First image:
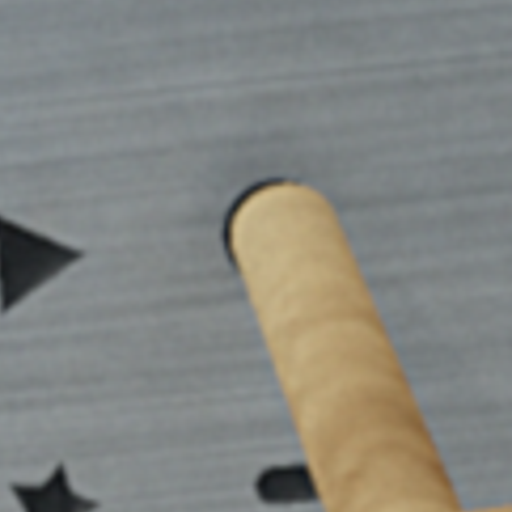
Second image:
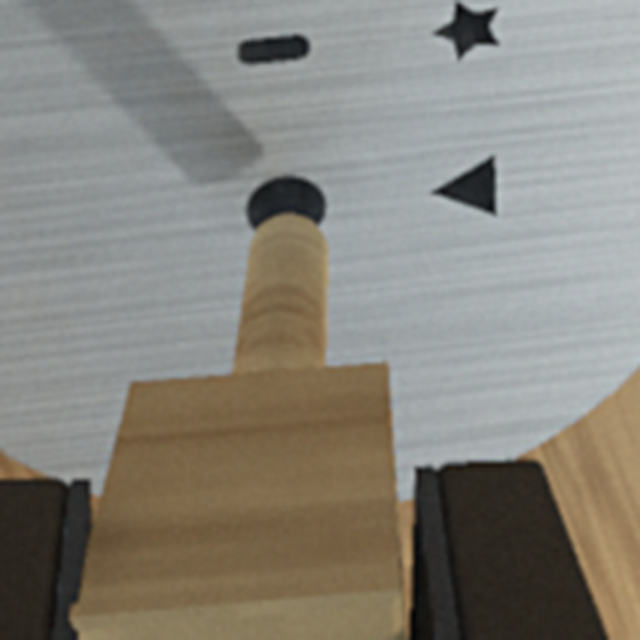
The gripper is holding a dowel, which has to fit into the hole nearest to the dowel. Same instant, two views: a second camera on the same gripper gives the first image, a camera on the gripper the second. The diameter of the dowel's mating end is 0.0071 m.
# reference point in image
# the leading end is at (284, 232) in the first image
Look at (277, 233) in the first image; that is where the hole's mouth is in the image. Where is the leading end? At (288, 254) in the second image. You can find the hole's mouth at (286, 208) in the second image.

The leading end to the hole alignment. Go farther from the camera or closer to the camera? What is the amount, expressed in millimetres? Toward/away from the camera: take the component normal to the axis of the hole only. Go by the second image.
Closer, 0.9 mm
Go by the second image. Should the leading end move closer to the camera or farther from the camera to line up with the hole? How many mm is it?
Closer, 0.9 mm
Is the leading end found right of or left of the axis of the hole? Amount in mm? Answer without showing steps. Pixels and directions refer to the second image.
Left, 0.2 mm
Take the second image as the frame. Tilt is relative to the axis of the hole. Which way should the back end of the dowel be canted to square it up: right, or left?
It should be canted right.
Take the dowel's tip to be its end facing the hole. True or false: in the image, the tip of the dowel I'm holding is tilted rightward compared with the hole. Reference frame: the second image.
True
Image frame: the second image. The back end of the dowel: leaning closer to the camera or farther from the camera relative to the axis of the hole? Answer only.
Closer
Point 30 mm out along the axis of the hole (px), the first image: (322, 321)
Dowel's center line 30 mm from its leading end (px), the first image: (386, 492)
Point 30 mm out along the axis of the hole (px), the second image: (312, 458)
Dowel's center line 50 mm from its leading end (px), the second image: (265, 537)
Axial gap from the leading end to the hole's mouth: 5.1 mm
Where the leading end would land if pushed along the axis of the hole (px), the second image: (285, 217)
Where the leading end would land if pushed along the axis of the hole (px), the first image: (278, 220)
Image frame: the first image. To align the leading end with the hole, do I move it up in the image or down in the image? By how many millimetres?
Down, 0.9 mm
